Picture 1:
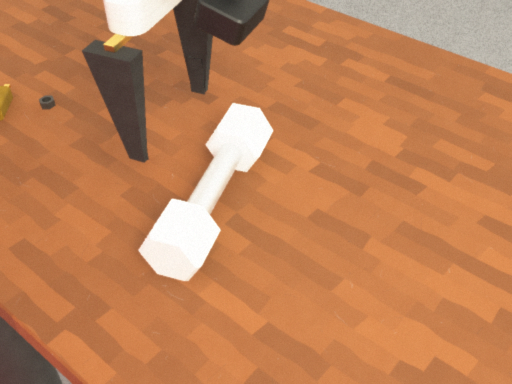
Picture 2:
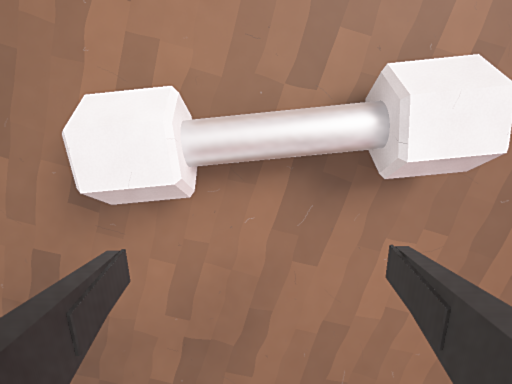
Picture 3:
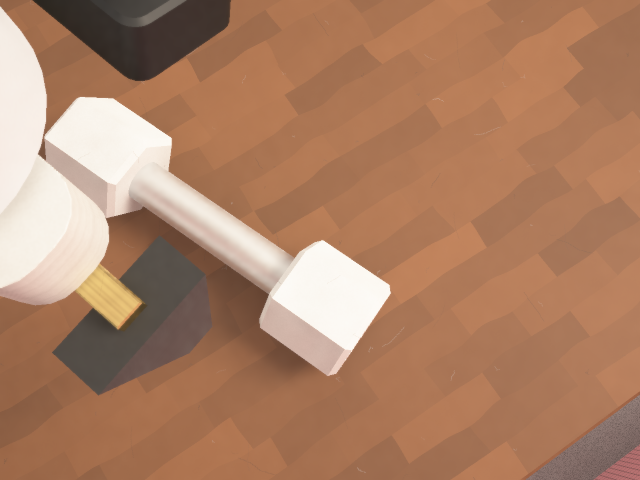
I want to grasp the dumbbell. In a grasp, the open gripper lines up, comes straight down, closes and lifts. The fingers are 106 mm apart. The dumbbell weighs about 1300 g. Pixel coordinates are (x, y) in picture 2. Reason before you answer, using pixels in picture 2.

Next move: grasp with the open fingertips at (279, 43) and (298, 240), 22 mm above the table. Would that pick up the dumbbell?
Way in: clear.
The fingers overlap it by 16 mm from their tips.
Width at the pads: 23 mm
Once gripped, the pads press on it head-on.
Weight: about 1300 g
Center of mass: (282, 134), 3 mm horizontally from the middle of where it's gripped
The pads can hold that.
Answer: Yes.
